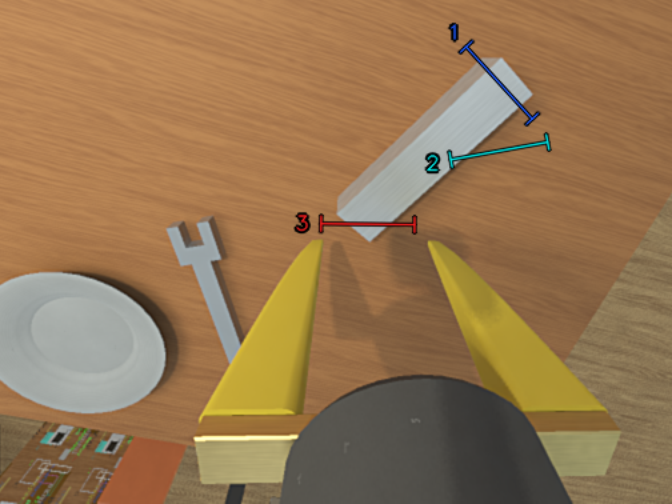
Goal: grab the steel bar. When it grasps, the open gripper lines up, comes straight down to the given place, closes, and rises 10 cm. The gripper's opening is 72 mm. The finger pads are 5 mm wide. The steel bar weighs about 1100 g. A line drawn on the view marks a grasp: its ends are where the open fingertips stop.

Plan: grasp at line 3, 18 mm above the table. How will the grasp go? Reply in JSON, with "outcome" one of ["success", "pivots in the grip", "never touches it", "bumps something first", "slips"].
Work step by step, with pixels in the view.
Open fingertips: (321, 223) and (414, 224)
Way in: clear.
The fingers overlap it by 8 mm from their tips.
They meet a corner or a slope.
That's too steep for friction to hold.
Answer: {"outcome": "slips"}
